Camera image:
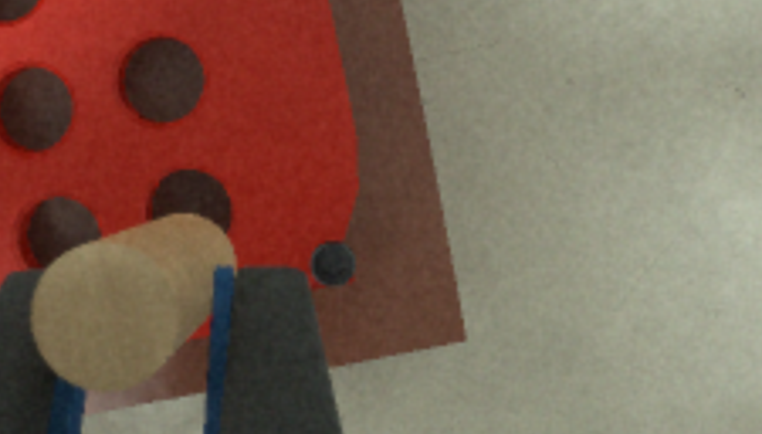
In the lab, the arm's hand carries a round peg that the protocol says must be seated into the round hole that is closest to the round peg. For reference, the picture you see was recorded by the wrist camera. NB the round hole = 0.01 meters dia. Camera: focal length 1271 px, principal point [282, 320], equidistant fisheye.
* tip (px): [183, 266]
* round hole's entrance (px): [188, 213]
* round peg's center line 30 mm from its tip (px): [116, 309]
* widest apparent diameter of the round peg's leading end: 105 px
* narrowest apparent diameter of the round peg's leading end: 103 px
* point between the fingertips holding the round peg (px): [156, 282]
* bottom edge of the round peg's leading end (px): [184, 318]
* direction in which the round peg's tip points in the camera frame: [0.07, -0.14, 0.99]
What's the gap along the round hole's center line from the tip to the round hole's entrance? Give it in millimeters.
Can't tell exactly when looking along the axis: probably 27 to 42 mm. A side view would settle it.
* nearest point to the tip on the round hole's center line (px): [148, 250]
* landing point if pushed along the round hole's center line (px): [215, 225]
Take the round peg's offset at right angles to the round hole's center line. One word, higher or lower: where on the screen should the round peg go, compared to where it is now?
higher
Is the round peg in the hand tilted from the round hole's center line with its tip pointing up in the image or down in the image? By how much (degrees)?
down, 2°
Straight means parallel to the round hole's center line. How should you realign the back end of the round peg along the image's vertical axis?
Tilt it down
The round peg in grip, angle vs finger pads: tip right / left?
right
